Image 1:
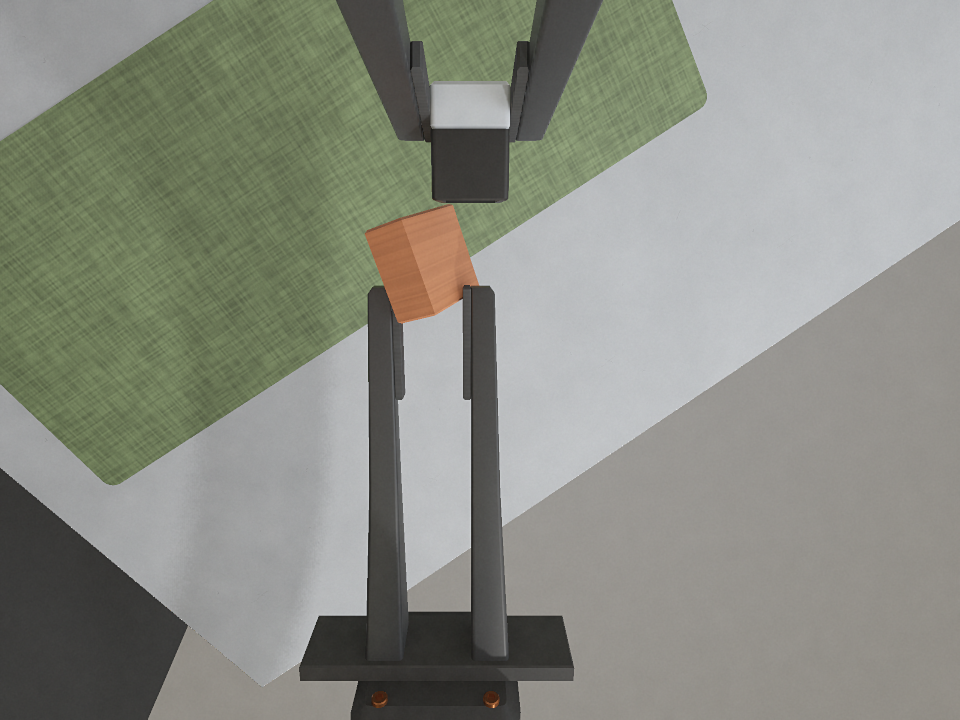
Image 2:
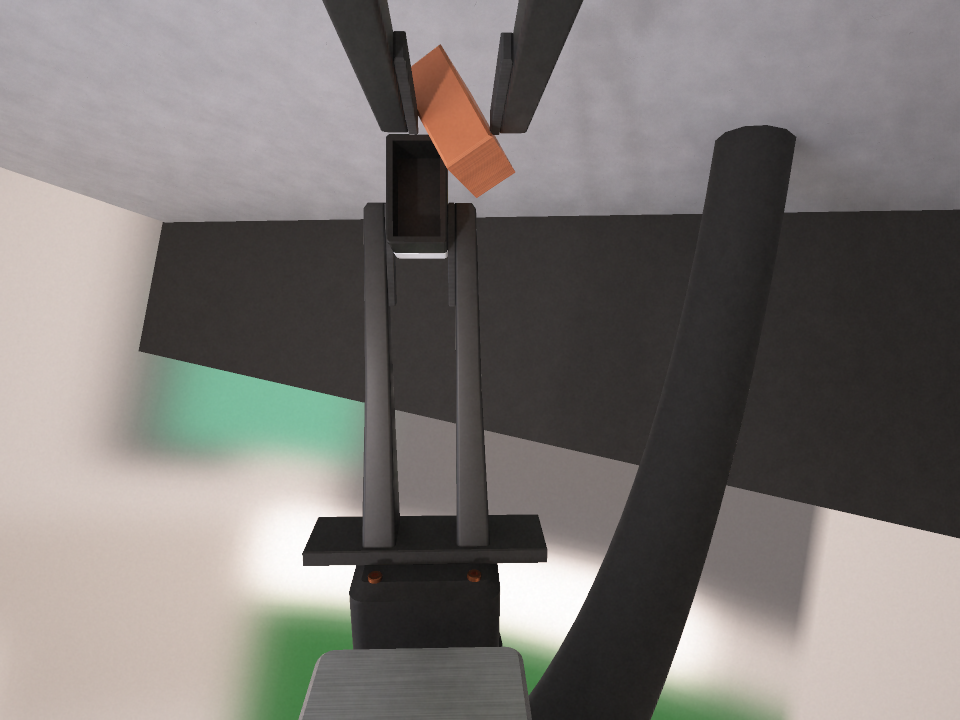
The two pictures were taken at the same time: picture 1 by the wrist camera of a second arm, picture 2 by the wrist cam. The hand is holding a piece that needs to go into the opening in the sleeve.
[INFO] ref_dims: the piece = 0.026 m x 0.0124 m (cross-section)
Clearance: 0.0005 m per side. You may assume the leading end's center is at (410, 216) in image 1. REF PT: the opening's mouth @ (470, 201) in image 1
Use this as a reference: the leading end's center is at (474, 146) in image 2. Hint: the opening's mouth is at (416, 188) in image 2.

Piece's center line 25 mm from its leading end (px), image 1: (440, 303)
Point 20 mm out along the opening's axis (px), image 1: (470, 282)
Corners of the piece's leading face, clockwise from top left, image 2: (437, 121), (470, 97), (512, 172), (478, 195)
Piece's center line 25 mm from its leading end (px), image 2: (443, 106)
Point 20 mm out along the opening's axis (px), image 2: (410, 162)
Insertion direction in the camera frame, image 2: [-0.03, -0.01, 1.00]
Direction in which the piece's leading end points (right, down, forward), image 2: [0.29, -0.02, 0.96]
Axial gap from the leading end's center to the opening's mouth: 3.5 mm
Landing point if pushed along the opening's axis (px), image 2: (474, 151)
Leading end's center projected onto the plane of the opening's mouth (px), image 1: (409, 202)
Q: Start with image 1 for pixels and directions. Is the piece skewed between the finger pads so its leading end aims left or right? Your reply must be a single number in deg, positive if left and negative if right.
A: +18
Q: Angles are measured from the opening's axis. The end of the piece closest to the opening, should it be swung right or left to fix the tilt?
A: It should be swung right.
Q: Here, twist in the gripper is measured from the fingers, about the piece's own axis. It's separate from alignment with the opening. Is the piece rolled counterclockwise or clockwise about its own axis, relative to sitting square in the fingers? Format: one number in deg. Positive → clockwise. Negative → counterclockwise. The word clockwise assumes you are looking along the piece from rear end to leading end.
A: -29
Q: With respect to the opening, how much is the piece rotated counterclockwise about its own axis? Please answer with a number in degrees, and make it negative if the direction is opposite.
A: +29
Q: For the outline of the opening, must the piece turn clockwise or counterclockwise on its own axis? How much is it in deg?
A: Clockwise, 29°
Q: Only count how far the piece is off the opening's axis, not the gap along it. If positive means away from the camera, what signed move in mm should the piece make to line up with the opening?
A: -11.4 mm
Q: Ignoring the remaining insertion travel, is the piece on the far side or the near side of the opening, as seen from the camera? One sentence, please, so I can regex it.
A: It is on the far side.
